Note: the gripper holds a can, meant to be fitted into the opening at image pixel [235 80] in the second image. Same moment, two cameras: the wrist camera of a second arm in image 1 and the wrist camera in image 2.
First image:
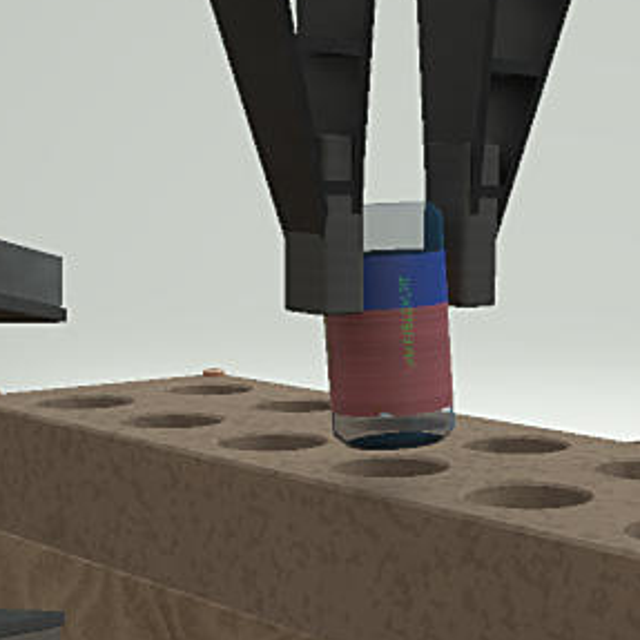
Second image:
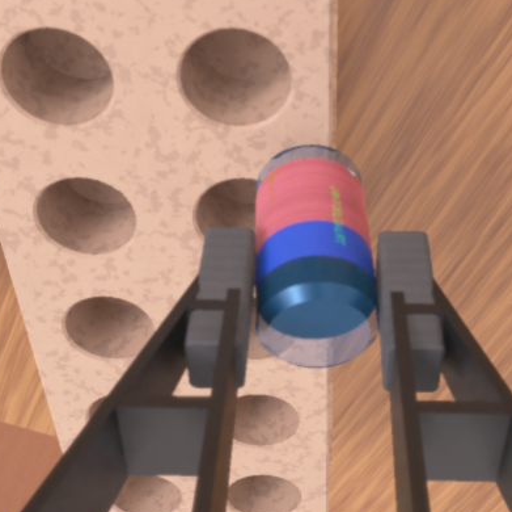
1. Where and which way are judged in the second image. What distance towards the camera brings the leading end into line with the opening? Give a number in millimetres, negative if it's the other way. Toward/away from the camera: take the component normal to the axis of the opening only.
16.5

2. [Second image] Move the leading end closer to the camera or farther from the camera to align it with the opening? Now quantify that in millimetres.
Closer, 16.5 mm

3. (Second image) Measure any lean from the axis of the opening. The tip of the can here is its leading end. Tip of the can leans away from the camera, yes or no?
No

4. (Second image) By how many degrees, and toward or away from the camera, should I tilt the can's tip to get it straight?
2.1 degrees, away from the camera.

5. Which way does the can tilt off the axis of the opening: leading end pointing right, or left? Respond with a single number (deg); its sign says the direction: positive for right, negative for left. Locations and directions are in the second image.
-3.6

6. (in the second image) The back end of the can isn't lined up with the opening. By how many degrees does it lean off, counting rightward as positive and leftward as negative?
+3.6°

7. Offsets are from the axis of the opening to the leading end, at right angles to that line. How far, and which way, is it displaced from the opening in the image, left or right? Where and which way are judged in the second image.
16.8 mm right
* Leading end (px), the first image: [395, 440]
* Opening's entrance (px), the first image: [526, 494]
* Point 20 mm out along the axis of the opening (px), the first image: [529, 382]
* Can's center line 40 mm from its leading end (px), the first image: [378, 211]
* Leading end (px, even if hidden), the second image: [309, 180]
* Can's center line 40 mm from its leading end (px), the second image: [318, 329]
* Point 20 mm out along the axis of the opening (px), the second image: [226, 136]
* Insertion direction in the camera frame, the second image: [0.01, -0.60, 0.80]
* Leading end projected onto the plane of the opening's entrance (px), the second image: [309, 155]
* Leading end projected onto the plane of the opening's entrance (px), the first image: [394, 490]

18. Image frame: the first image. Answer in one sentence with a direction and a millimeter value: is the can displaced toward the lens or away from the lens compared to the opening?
It is displaced 2.2 mm away from the lens.
